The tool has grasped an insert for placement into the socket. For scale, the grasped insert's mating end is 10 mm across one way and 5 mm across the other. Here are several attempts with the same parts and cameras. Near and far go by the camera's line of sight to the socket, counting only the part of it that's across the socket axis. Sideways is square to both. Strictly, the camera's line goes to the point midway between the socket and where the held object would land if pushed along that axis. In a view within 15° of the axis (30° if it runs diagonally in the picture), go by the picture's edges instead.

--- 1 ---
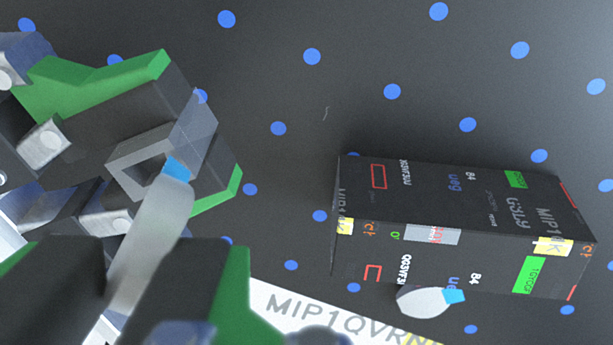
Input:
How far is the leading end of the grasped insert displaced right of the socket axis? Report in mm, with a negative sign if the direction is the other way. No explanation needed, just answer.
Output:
4.4
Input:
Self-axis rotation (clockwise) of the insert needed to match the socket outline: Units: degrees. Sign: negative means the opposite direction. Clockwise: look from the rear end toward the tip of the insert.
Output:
34
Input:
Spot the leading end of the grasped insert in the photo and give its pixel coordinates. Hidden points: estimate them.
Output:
(172, 178)

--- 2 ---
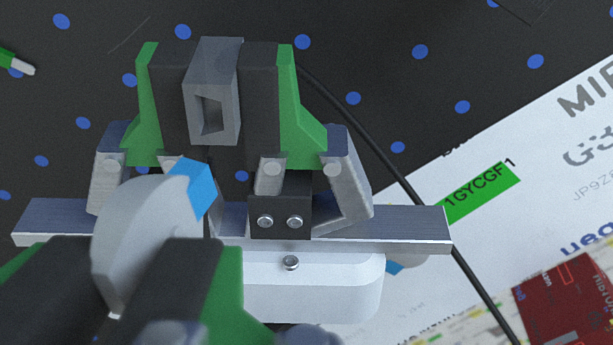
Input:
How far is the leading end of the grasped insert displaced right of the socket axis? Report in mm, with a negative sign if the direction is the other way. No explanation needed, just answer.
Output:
1.8
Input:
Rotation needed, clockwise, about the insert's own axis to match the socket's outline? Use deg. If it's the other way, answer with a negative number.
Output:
11
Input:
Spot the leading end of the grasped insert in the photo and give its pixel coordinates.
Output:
(201, 178)

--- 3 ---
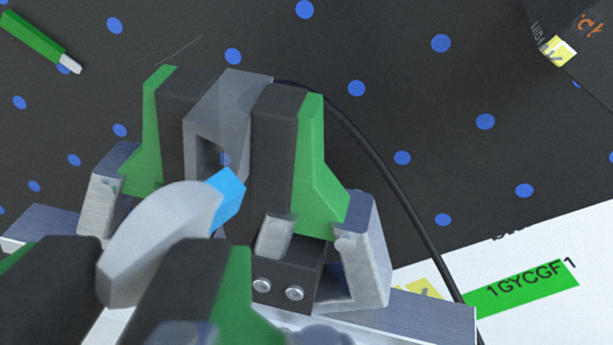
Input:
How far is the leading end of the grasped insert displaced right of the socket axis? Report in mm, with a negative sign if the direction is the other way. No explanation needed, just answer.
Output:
6.6
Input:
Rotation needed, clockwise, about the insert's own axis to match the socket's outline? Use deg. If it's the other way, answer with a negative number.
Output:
-16
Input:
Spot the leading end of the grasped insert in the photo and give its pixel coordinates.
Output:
(232, 191)

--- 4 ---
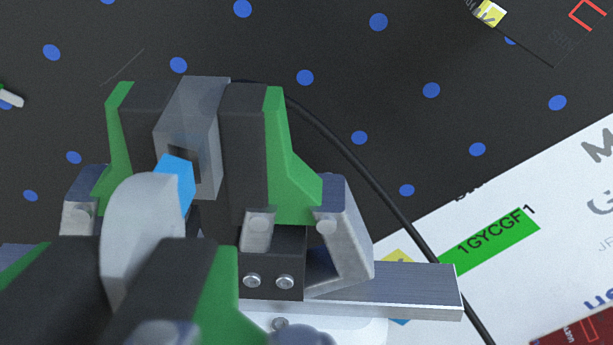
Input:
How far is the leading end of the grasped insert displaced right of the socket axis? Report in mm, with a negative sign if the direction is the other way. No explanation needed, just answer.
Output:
-0.1
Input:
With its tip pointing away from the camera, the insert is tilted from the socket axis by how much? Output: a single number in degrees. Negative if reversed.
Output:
-4
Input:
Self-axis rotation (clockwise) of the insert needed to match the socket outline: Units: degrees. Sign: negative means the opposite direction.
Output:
0
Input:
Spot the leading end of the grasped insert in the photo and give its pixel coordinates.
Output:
(181, 175)

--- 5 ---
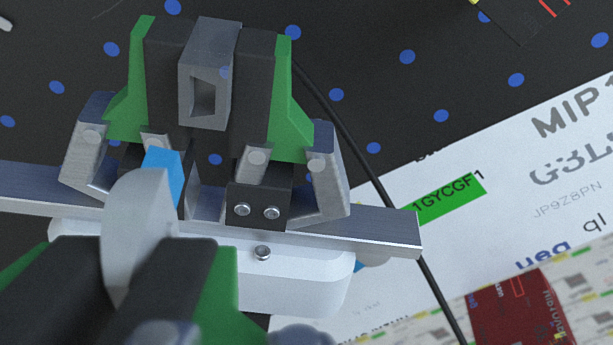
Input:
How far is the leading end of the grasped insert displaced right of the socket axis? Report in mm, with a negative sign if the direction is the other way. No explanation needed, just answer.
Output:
-1.9
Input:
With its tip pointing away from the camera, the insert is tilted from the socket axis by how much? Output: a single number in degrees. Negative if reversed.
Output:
-5
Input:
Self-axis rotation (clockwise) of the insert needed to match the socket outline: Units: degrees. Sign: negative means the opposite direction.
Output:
7
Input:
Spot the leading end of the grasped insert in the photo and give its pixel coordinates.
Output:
(168, 164)

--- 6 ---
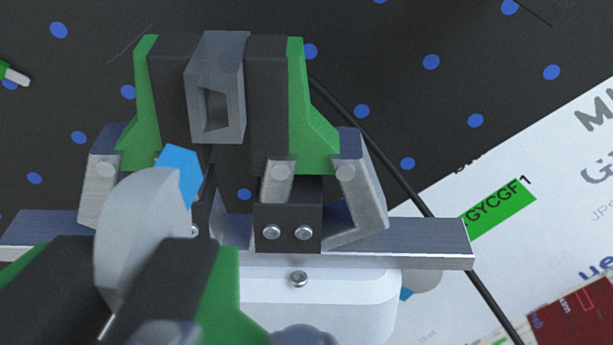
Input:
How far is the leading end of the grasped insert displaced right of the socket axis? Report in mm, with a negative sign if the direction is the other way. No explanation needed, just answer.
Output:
-1.4
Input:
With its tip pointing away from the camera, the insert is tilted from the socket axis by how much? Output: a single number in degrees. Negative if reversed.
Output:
-15
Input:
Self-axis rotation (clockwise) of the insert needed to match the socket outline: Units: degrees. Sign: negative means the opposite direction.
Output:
3
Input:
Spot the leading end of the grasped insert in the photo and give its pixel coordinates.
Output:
(187, 163)
